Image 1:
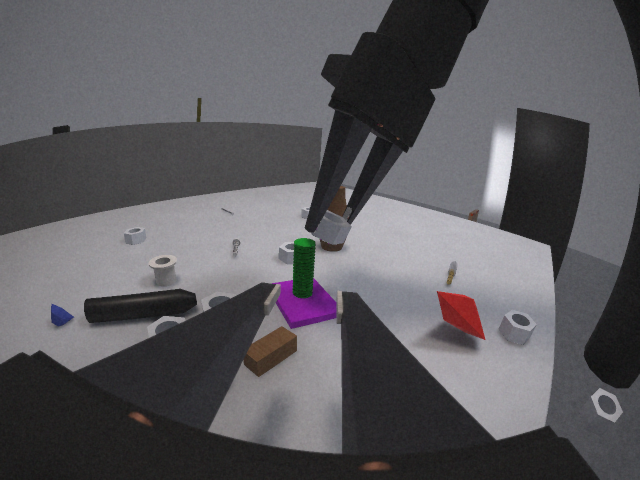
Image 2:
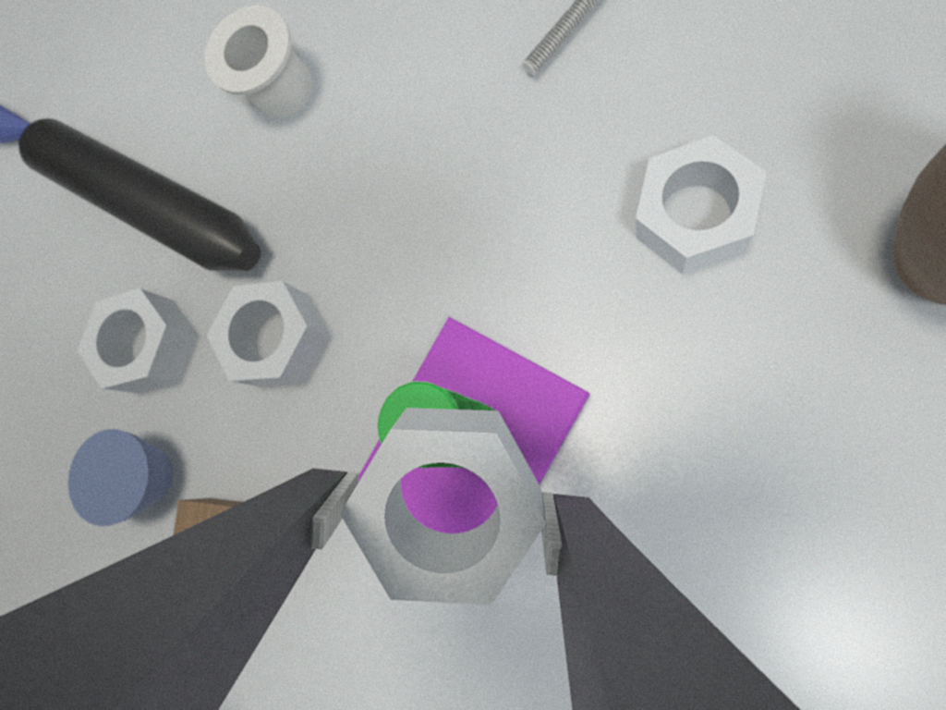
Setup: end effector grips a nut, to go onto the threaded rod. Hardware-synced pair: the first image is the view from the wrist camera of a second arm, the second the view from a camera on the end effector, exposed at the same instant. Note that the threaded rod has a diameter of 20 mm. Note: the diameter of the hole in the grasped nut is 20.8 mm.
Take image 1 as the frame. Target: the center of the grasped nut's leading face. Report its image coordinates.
[324, 234]
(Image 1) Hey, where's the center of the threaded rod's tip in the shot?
[304, 241]
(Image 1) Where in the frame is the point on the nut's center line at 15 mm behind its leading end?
[331, 219]
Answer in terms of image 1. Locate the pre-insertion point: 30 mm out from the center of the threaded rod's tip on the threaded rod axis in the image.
[306, 208]
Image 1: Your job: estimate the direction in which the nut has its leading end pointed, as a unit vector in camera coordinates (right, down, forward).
[-0.41, 0.85, 0.33]
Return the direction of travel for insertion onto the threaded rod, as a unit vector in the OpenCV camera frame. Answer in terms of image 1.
[-0.06, 0.94, 0.34]
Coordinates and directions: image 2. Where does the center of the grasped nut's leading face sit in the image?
[450, 485]
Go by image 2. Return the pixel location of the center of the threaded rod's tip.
[416, 423]
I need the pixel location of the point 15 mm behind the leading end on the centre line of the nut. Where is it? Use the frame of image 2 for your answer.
[443, 514]
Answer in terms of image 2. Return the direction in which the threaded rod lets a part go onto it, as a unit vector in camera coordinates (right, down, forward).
[0.24, 0.17, 0.96]
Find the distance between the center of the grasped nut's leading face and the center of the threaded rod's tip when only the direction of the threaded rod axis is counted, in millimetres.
8 mm
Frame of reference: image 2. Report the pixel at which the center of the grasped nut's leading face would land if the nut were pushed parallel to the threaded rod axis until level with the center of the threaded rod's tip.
[460, 484]
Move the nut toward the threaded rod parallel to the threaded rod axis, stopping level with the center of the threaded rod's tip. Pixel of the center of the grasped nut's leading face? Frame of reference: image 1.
[323, 242]
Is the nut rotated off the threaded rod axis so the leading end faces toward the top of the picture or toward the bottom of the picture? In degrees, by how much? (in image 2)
up, 17 deg
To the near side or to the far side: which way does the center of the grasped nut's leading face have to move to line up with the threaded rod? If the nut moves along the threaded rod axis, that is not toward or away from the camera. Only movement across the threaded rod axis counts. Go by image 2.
far side
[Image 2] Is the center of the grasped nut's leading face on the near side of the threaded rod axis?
yes
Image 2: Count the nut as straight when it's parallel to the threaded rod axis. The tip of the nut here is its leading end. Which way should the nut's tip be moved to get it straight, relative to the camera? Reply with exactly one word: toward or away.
toward
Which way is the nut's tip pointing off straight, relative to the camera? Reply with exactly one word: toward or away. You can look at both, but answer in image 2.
away
